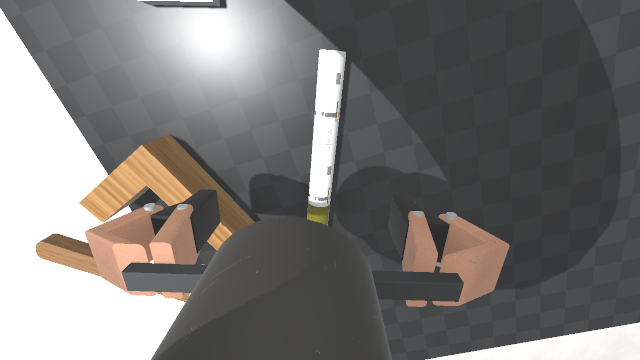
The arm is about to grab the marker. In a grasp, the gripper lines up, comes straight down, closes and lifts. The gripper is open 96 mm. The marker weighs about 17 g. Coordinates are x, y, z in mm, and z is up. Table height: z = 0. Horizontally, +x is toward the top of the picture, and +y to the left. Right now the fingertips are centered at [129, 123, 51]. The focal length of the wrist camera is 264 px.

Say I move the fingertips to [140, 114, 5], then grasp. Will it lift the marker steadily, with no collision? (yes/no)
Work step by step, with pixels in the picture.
Open fingertips: [253, 163] and [389, 167]
Their height above the table: 5 mm
Way in: clear.
The fingers overlap it by 11 mm from their tips.
Width at the pads: 16 mm
Once gripped, the pads press on it head-on.
Weight: about 17 g
Center of mass: [322, 163], 2 mm horizontally from the middle of where it's gripped
The pads can hold that.
Answer: yes
